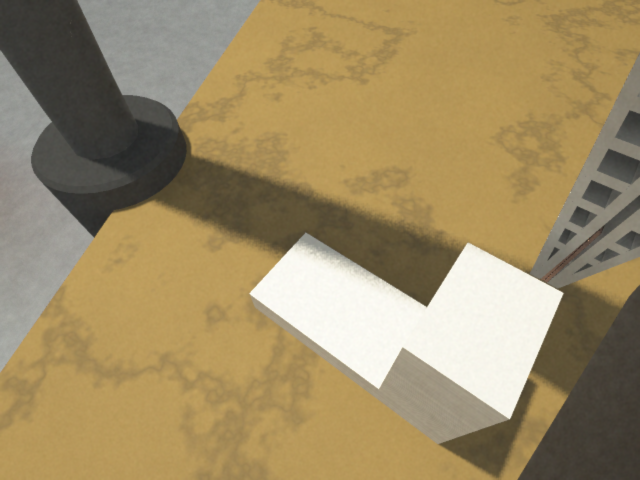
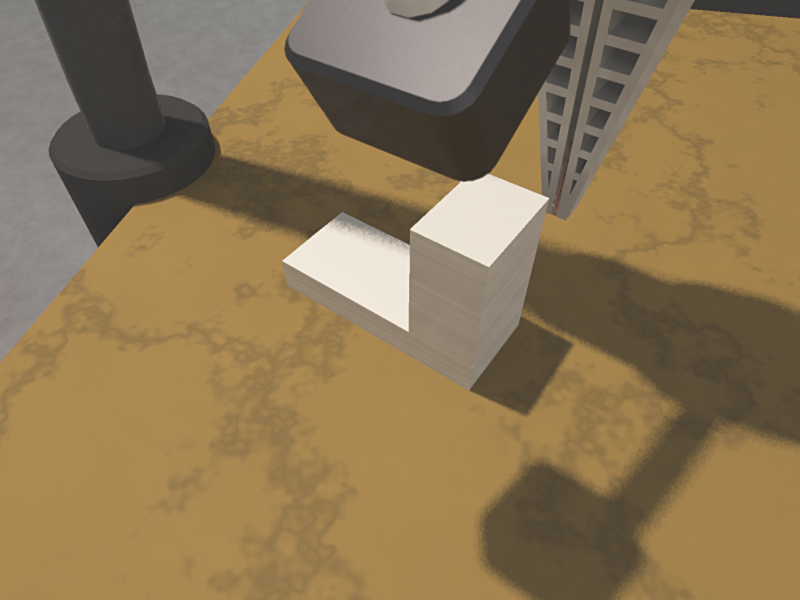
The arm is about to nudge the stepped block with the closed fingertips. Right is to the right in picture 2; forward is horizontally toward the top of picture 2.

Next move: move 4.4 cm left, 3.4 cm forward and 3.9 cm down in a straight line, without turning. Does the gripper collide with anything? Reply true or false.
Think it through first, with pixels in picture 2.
Path of the gripper's tip: (559, 209) to (443, 227)
Height above the table: 5.2 cm to 1.3 cm
Nothing is in the way.
Answer: false
